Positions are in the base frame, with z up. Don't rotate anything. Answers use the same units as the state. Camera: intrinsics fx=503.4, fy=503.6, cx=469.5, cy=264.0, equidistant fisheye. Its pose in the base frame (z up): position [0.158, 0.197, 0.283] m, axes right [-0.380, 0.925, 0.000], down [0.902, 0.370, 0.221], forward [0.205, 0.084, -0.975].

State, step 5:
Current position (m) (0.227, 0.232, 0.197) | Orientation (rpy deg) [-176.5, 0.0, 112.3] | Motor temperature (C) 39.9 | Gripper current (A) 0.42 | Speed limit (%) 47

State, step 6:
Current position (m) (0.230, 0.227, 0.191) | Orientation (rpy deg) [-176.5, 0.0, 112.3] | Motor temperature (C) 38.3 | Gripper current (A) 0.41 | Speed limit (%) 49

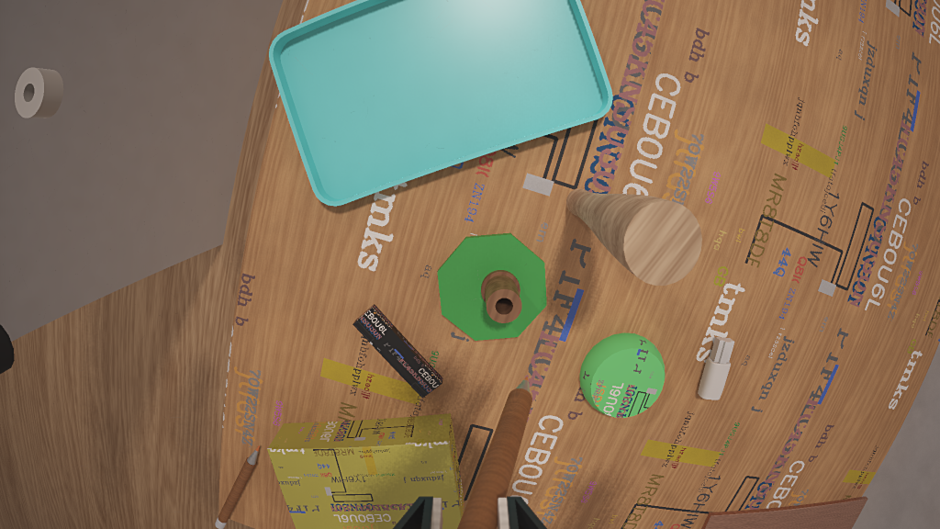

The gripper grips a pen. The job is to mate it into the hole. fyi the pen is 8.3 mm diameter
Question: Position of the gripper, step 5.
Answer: (0.227, 0.232, 0.197)
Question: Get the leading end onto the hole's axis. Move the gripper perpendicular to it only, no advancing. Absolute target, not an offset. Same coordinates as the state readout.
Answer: (0.229, 0.223, 0.191)
